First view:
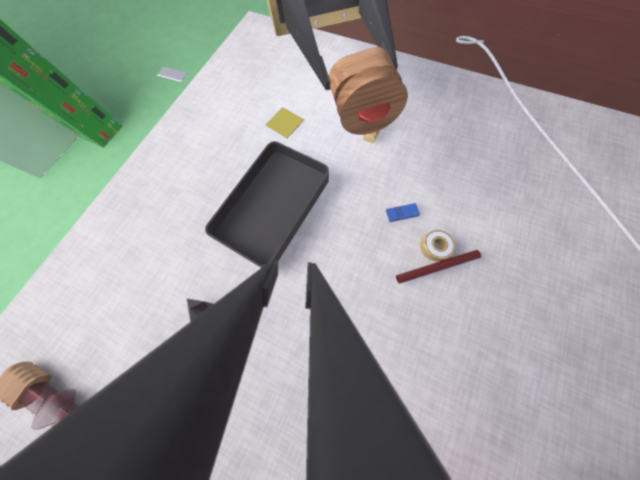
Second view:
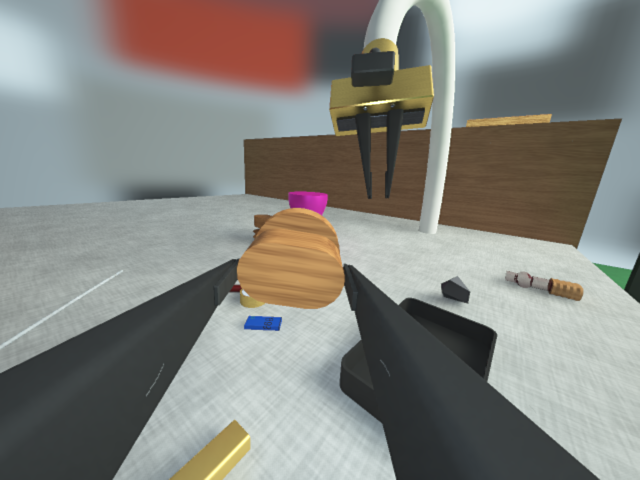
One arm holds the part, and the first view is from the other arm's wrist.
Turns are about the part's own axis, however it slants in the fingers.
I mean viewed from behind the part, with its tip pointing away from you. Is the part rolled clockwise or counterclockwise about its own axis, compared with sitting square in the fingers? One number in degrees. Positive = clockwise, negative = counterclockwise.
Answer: 6

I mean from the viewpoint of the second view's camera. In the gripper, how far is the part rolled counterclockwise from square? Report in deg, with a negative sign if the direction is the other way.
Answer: -6

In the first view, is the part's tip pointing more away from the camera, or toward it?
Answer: Toward
